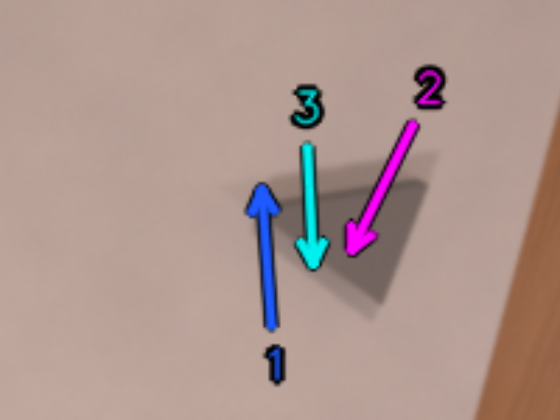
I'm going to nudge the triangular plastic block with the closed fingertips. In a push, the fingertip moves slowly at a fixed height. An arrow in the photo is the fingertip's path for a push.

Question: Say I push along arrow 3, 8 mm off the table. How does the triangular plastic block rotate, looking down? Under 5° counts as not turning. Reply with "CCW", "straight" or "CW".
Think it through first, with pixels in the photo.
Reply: The push goes from (307, 147) to (313, 264).
In the photo, it goes mostly down.
The center of mass is at (351, 231).
The push's line passes left of the center of mass.
Pushing down, left of the center of mass, turns it counterclockwise.
Answer: CCW
